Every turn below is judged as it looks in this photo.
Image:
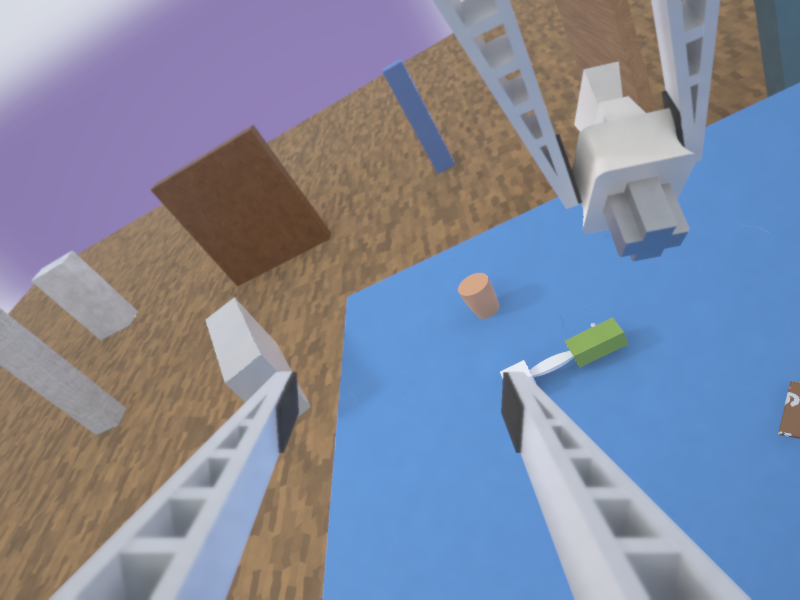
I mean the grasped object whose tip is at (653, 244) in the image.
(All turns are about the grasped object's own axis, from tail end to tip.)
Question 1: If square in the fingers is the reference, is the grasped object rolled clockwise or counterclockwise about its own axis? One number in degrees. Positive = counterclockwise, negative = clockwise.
-16
